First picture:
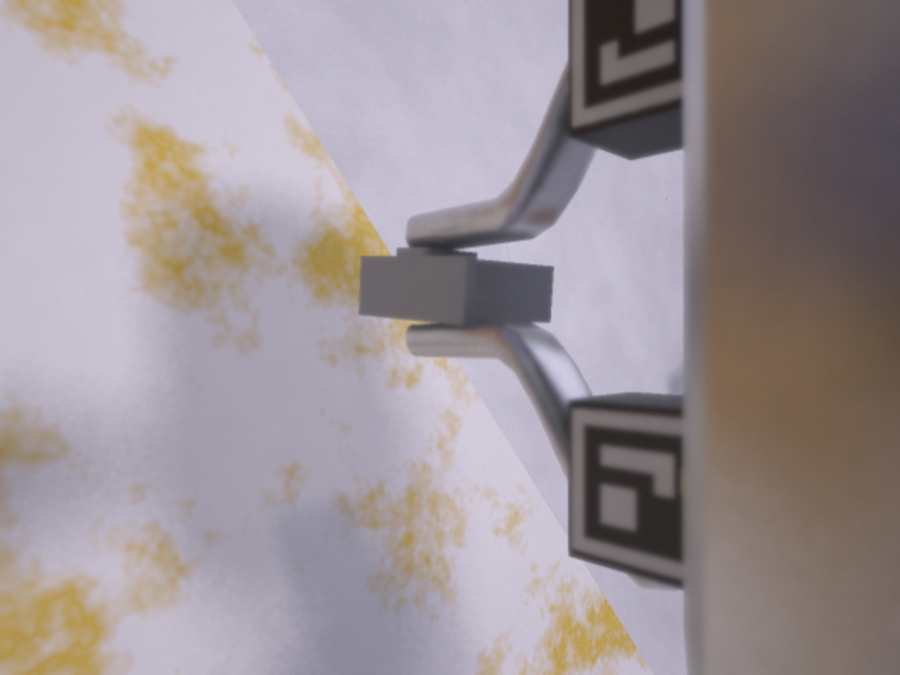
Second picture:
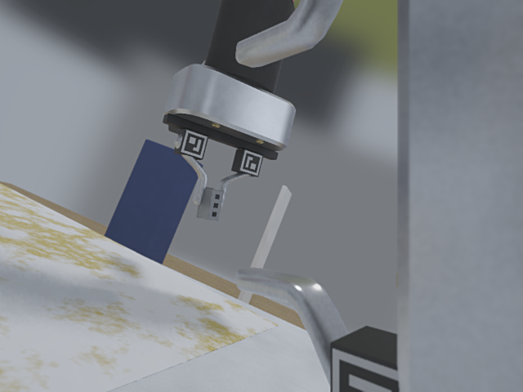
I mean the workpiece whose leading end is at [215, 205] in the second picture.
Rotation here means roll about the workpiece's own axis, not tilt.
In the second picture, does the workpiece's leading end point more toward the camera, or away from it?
toward
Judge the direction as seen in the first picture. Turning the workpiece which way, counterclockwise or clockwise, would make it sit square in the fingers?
counterclockwise
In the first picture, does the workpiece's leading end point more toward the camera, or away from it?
away
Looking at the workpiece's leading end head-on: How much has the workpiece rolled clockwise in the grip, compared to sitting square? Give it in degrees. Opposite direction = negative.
-5
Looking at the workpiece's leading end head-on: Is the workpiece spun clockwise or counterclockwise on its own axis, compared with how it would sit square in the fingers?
counterclockwise
